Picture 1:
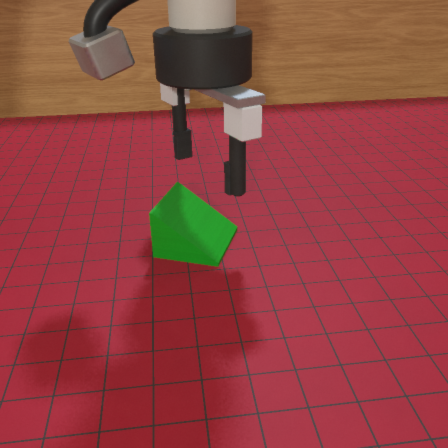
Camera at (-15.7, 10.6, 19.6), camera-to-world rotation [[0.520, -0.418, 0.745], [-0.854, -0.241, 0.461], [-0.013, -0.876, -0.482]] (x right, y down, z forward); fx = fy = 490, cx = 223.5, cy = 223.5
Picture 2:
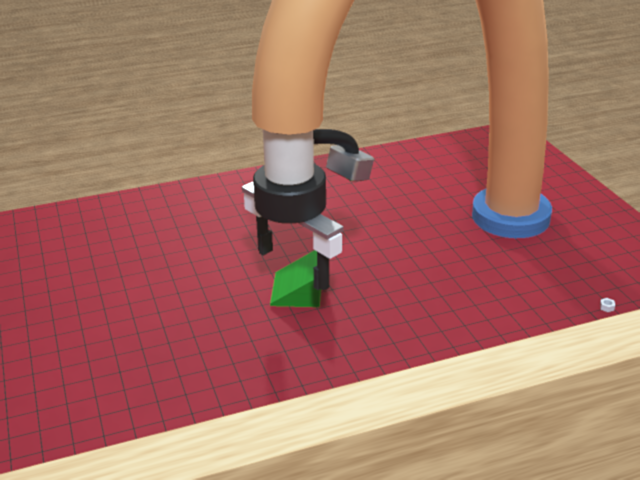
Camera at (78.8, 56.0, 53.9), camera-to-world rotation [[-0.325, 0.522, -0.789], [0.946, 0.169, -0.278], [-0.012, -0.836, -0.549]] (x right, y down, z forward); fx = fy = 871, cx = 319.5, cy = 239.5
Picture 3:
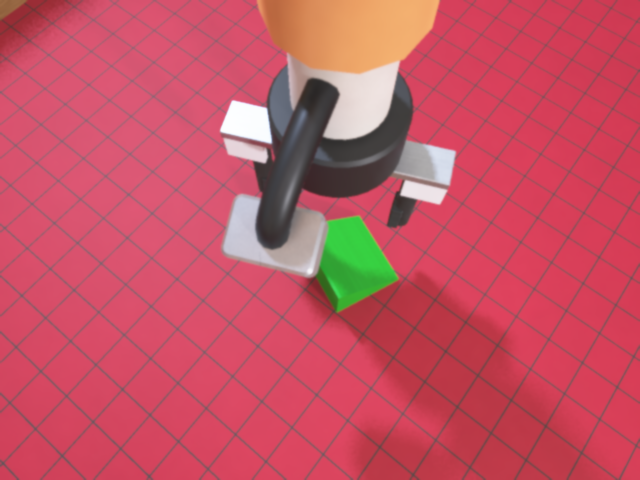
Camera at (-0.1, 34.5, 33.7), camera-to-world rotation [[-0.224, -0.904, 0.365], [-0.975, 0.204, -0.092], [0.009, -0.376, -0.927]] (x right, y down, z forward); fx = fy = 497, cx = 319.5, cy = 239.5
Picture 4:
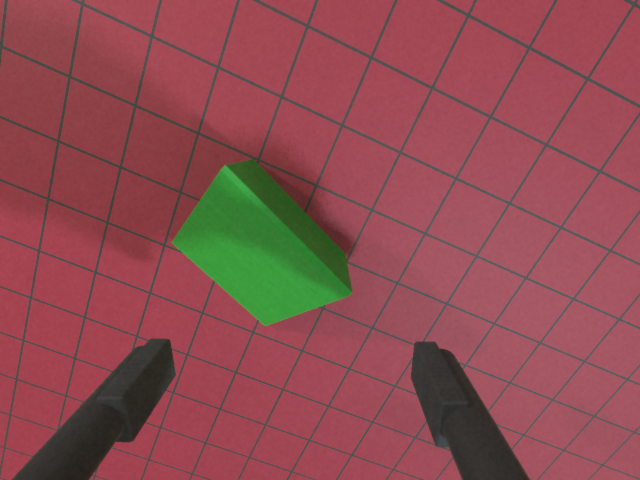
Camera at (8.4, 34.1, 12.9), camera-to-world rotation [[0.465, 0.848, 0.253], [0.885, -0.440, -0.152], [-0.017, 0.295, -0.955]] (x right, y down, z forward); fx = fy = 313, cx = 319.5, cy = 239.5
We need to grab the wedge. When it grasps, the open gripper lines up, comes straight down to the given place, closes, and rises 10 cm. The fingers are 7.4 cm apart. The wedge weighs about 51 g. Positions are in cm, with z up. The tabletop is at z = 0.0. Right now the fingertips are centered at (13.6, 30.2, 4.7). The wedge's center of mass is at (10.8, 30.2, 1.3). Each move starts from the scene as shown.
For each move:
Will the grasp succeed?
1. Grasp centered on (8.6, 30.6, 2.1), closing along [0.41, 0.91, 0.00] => No.
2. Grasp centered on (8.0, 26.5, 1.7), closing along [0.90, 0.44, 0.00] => No.
